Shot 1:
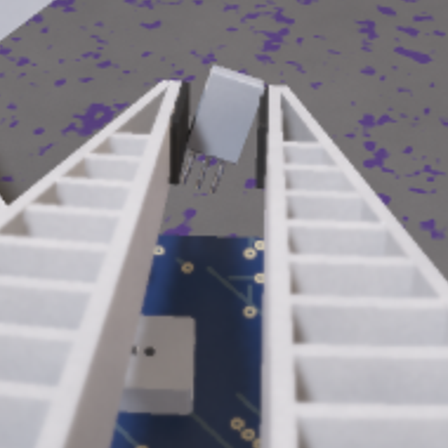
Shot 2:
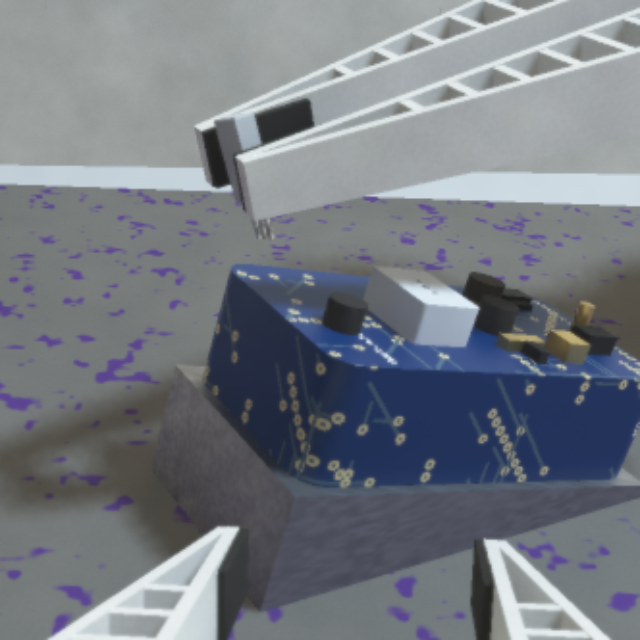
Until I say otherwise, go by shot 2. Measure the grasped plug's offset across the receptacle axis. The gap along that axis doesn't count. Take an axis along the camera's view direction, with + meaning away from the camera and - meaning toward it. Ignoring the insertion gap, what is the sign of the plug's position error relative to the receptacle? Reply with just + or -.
-
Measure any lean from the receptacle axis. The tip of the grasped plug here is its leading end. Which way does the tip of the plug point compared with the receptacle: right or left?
Right
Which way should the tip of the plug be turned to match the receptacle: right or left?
Left
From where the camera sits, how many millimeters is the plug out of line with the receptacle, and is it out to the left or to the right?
29.3 mm, to the left
